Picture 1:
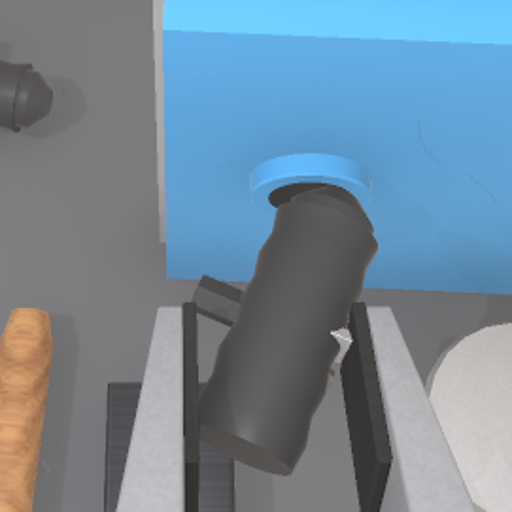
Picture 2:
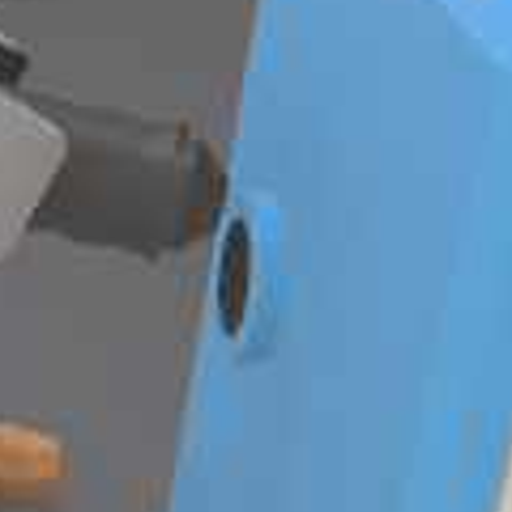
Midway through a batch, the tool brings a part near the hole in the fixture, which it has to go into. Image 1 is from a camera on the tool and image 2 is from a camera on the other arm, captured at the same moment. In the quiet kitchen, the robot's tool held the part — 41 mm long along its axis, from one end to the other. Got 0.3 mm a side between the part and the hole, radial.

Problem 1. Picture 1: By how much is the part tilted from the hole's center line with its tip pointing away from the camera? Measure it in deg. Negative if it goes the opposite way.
5

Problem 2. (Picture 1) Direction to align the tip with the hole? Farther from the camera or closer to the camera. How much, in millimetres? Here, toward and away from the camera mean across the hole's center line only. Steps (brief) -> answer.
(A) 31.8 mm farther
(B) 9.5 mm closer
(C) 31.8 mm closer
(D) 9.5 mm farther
Picture 1: tip at (339, 196), hole at (310, 198)
Picture 2: tip at (222, 204), hole at (233, 277)
Let g be the gap along the axis, d the offset away from picture 1's camera, and s the offset to the right in picture 1
s ≈ 4.7 mm
In picture 1 it looks -0.3 mm out along the axis: 0.92 g + 0.38 d - 0.01 s = -0.3
In picture 2 it looks -8.0 mm across the axis (down is positive): 0.97 d + 0.26 s = -8.0
Solving: g = 3.7 mm, d = -9.5 mm
Answer: D

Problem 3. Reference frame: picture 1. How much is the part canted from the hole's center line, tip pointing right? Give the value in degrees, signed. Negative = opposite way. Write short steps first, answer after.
Tip at (339, 196)
30 mm back along its center line: (269, 376)
If it were straight, that would be at (345, 395)
The difference has a component of 76.0 px left
At about 7.18 px/mm, that's 76.0 / 7.18 = 10.6 mm
Its rear end leans asin(10.6 / 30) = 21° that way, so its tip points right
Answer: 21
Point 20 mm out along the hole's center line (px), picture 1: (312, 318)
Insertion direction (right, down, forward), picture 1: [0.05, -0.87, 0.49]
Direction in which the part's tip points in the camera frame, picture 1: [0.40, -0.78, 0.47]
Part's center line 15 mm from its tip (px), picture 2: (92, 175)
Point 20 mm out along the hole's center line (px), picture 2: (61, 267)
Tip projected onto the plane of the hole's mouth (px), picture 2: (254, 206)
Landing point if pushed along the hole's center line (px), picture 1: (338, 175)

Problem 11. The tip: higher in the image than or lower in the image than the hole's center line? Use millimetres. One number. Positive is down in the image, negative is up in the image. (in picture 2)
-8.2

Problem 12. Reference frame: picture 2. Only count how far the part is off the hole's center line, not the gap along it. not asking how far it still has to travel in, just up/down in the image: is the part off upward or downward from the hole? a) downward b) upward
b

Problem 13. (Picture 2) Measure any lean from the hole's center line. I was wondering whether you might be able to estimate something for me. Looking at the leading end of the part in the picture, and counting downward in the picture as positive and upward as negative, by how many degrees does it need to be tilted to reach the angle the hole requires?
-9°
